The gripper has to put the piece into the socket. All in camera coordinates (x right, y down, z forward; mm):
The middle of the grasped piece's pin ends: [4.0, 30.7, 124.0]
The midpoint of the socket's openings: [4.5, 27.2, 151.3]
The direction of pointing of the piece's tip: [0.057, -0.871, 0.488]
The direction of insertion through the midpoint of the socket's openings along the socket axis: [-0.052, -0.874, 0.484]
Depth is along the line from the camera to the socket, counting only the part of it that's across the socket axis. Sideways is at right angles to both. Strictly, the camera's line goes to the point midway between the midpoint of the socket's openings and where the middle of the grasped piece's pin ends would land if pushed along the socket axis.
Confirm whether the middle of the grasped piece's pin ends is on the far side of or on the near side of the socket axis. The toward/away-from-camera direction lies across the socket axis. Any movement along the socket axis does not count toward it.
Near side
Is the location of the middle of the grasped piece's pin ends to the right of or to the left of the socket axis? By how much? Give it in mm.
0.4 mm left
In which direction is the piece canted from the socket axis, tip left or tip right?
Right
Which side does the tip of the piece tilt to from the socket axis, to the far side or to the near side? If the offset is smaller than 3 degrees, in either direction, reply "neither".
neither
